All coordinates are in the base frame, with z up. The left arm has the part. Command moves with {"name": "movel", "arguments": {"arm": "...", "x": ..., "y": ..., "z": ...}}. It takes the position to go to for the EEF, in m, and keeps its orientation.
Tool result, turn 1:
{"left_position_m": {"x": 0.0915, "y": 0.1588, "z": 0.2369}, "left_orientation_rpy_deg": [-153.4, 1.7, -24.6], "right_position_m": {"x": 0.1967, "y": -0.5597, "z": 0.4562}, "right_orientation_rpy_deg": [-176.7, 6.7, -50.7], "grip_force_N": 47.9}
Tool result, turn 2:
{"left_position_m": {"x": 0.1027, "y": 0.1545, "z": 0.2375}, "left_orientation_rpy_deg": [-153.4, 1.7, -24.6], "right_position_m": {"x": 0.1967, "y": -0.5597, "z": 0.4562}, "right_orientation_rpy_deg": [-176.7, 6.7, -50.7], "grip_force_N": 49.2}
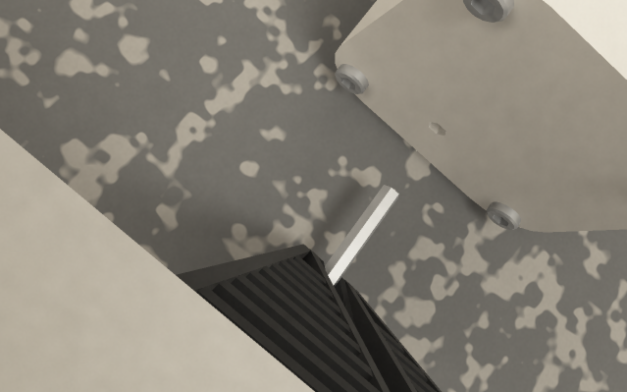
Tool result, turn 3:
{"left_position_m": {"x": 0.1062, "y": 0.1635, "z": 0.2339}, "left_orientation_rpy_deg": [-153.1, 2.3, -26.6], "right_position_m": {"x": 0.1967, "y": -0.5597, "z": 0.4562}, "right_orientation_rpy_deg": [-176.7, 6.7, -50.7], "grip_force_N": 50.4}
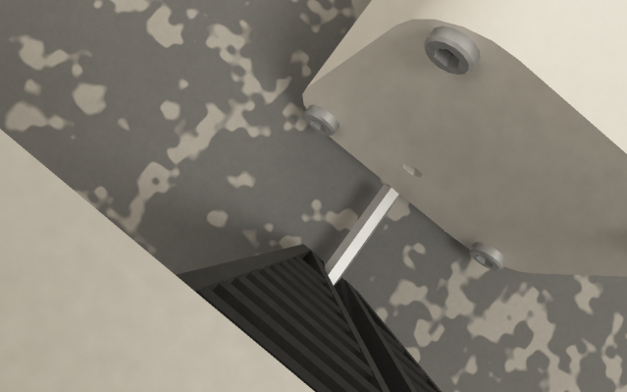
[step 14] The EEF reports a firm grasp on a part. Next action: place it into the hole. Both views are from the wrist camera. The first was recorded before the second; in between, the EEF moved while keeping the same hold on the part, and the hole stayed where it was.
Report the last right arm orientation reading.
[-176.7, 6.7, -50.7]
